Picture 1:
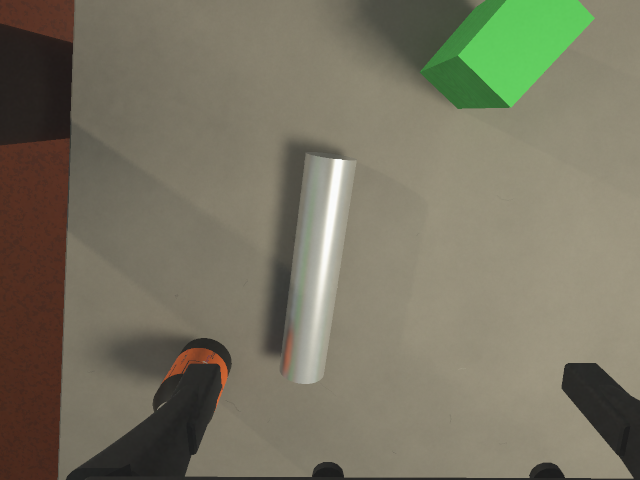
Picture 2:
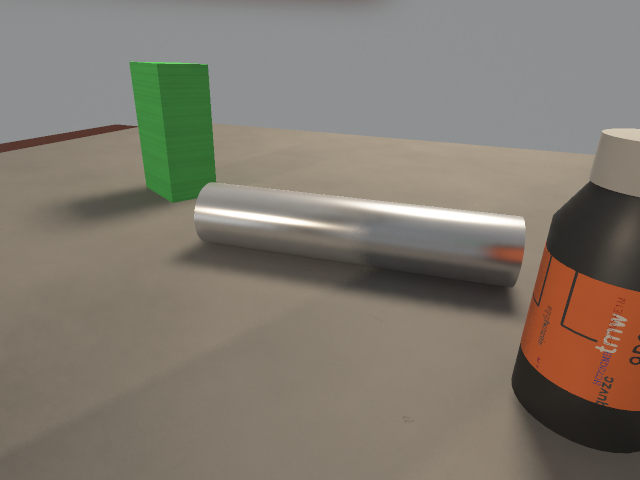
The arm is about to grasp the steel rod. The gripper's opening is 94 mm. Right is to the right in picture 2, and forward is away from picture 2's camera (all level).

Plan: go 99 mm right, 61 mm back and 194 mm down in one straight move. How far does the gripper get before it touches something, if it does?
About 198 mm
